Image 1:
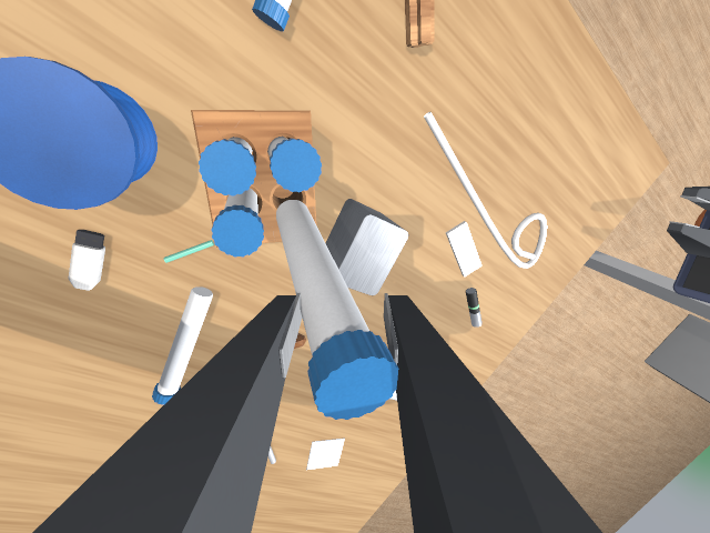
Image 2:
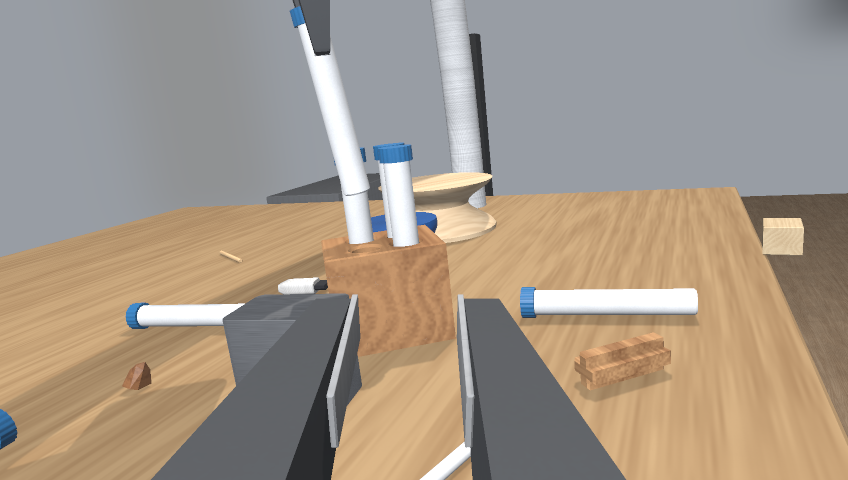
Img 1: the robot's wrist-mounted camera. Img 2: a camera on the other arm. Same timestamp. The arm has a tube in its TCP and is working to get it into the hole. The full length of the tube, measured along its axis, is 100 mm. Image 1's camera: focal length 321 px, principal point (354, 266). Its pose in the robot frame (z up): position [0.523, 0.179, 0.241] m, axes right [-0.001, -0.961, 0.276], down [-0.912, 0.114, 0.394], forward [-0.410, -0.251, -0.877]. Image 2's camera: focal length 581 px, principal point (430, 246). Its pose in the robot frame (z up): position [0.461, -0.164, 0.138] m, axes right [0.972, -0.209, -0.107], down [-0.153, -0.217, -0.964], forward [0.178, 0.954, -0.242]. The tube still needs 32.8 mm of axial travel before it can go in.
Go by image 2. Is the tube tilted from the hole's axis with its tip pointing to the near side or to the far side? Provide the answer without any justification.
Far side
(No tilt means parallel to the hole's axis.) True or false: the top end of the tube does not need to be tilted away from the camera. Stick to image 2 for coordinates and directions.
False
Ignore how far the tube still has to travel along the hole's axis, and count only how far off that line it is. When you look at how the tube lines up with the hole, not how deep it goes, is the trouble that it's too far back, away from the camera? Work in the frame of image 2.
Yes
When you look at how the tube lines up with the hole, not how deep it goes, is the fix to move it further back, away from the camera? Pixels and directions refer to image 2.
No
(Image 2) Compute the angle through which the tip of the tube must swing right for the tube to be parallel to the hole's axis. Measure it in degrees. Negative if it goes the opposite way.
-7
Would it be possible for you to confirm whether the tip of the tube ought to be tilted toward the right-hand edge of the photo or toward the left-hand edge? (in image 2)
It ought to be tilted toward the left-hand edge.
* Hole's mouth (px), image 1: (288, 199)
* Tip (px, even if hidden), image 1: (292, 214)
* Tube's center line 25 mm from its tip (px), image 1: (301, 237)
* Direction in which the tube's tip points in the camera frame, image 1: [-0.30, -0.50, 0.81]
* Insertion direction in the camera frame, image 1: [-0.28, -0.39, 0.88]
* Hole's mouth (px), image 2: (365, 248)
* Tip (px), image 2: (357, 192)
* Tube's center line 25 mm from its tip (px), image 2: (345, 149)
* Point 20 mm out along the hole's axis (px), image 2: (360, 214)
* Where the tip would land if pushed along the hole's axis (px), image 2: (365, 247)
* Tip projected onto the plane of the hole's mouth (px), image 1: (286, 199)
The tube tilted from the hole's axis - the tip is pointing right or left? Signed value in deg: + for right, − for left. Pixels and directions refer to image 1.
-1
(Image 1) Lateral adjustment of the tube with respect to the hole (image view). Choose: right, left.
Right
